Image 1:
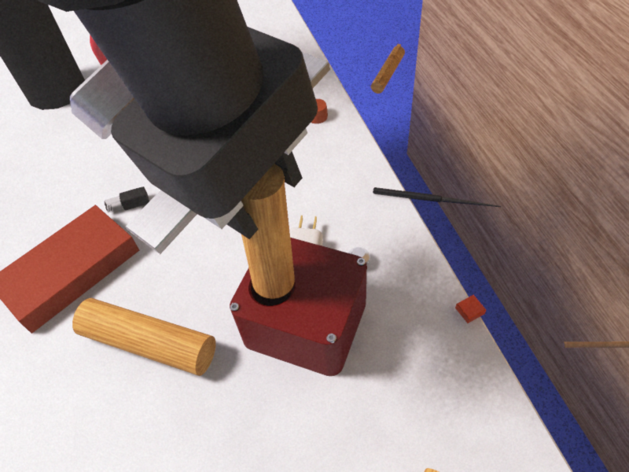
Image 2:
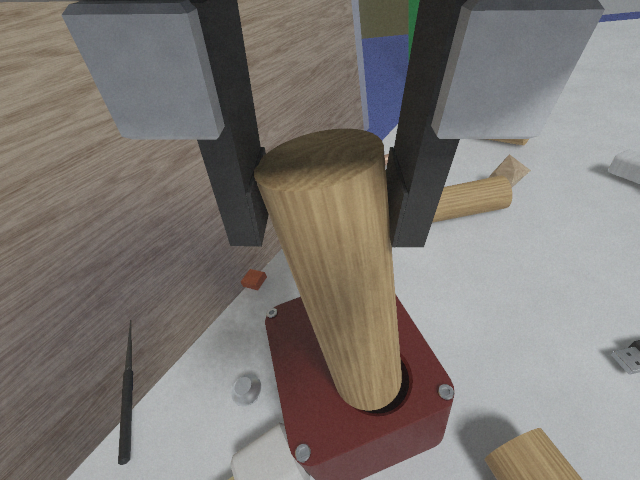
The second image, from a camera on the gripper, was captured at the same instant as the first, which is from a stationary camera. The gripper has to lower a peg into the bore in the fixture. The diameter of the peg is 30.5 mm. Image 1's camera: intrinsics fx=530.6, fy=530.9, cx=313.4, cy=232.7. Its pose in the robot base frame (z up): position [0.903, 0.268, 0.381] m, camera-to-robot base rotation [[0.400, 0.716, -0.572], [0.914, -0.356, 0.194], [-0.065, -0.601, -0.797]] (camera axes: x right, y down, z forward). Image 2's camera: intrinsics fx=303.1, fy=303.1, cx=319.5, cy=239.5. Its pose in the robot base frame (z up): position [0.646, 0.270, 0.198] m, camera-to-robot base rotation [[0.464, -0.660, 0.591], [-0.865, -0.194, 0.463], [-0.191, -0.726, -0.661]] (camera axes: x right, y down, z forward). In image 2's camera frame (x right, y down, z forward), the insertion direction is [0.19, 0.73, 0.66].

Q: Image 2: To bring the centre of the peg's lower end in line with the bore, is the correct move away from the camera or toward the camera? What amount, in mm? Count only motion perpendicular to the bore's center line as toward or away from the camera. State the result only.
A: away, 0.5 mm

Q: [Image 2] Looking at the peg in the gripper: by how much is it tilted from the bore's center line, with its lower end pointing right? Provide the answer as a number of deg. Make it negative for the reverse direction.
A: 1

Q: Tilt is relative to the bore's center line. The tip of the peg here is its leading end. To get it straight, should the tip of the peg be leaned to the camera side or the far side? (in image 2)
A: Lean it 2° to the far side.

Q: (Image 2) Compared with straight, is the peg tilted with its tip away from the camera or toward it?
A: It's tilted with its tip toward the camera.

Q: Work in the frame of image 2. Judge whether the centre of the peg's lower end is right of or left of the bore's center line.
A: left

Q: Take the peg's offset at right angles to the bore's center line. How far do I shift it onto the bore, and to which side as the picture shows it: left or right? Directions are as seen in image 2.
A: 3.2 mm to the right
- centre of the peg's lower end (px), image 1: x=273, y=279
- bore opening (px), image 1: x=271, y=286
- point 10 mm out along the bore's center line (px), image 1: x=270, y=278
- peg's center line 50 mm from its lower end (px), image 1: x=266, y=239
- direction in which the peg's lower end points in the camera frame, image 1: [0.02, 0.59, 0.81]
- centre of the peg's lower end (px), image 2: x=367, y=374
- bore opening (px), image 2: x=374, y=375
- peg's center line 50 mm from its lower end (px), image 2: x=351, y=307
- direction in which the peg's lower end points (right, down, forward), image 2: [0.21, 0.75, 0.63]
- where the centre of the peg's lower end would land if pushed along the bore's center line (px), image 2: x=367, y=377
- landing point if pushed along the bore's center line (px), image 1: x=274, y=282
